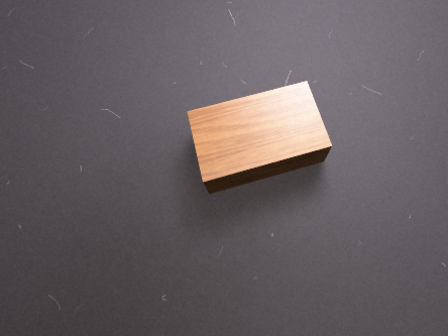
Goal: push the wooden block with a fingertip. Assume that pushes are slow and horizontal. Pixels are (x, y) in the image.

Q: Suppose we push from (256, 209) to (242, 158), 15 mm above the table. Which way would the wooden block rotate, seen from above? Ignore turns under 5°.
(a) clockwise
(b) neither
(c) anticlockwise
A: a
